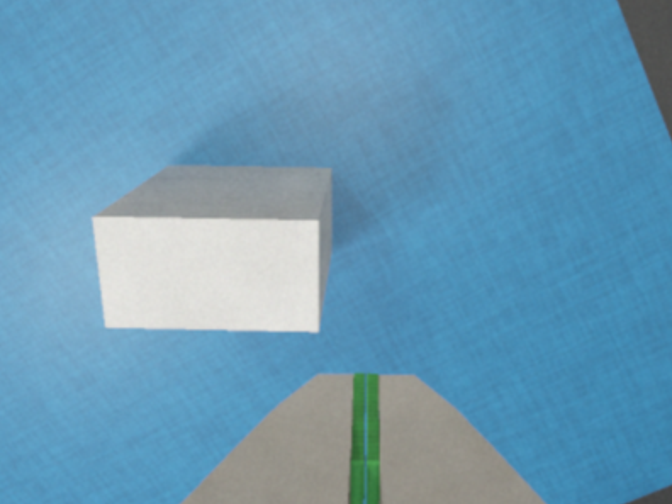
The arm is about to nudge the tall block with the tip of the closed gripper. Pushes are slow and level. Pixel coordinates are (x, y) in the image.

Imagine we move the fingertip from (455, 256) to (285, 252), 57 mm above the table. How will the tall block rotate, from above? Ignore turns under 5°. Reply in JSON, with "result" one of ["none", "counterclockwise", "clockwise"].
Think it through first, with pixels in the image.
In the image, it goes mostly left.
The center of mass is at (233, 237). Projected to the push's height, it's at (223, 252).
The push's line passes through the center of mass.
Pushing left, through the center of mass, slides it with almost no turn.
Answer: {"result": "none"}
